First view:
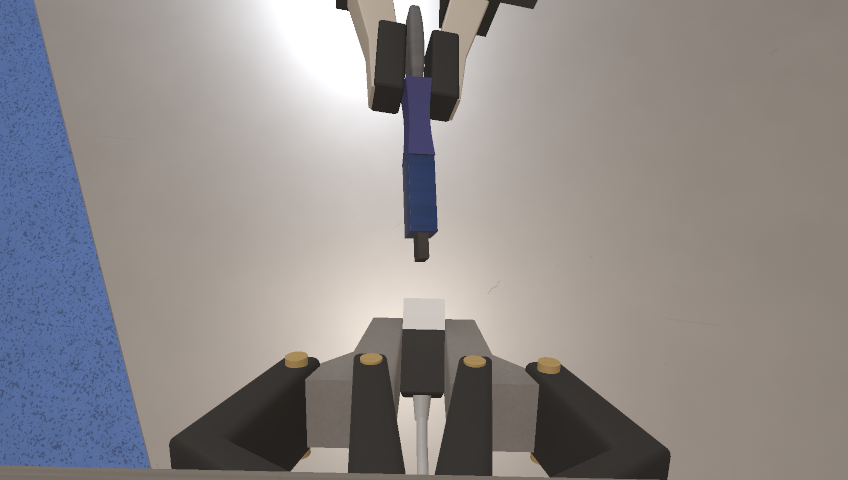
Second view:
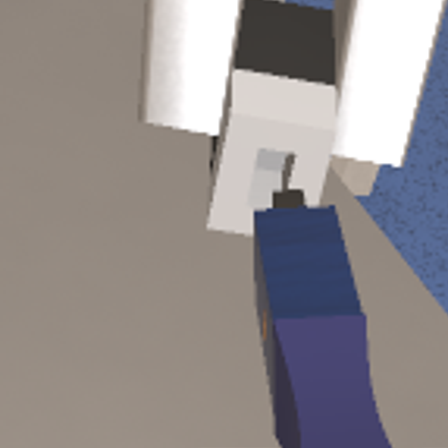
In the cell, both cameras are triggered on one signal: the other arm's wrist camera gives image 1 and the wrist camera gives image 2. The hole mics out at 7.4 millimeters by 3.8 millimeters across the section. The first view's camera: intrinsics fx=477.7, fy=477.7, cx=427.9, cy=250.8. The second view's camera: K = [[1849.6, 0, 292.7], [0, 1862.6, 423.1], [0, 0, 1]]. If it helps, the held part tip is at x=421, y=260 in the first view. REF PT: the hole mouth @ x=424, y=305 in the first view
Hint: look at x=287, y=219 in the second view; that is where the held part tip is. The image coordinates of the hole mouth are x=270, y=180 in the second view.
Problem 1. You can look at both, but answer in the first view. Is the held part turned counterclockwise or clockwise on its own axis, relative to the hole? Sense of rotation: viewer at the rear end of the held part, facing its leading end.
counterclockwise

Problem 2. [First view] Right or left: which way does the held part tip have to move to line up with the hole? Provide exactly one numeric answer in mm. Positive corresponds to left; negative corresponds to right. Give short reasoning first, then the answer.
Leading end at x=421, y=260, hole at x=424, y=305
Gap along the axis ≈ 11.8 mm
Pushed straight in, it lands at x=420, y=301
Its miss has a component of 3.8 px left
Scale that way ≈ 3.67 px/mm
Offset = 3.8 / 3.67 = 1.0 mm
Answer: -1.0

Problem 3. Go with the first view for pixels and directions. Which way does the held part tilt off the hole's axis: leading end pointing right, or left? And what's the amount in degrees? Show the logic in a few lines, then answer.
Leading end at x=421, y=260
50 mm back along its center line: x=415, y=94
If it were straight, that would be at x=425, y=111
The difference has a component of 10.3 px left
At about 3.27 px/mm, that's 10.3 / 3.27 = 3.1 mm
Its rear end leans asin(3.1 / 50) = 4° that way, so its leading end points right
Answer: 4° right

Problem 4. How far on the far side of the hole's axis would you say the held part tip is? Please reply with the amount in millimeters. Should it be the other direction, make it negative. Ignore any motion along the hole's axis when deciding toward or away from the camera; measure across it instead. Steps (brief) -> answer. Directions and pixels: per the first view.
The first view: leading end at x=421, y=260, hole at x=424, y=305
The second view: leading end at x=287, y=219, hole at x=270, y=180
Let g be the gap along the axis, d the offset away from the first view's camera, and s the offset to the right in the first view
s ≈ -1.0 mm
In the first view it looks 12.4 mm out along the axis: 0.97 g - 0.25 d = 12.4
In the second view it looks 3.6 mm out along the axis: 0.57 g + 0.81 d - 0.14 s = 3.6
Solving: g = 11.8 mm, d = -4.0 mm
Answer: -4.0

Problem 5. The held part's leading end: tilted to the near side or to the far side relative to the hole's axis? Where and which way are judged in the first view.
far side
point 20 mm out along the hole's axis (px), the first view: x=425, y=238
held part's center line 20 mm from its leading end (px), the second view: x=308, y=322
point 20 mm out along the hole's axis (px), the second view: x=268, y=303
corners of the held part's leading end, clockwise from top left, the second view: x=271, y=189, x=302, y=187, x=302, y=248, x=272, y=250
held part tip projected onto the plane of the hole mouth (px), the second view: x=287, y=149
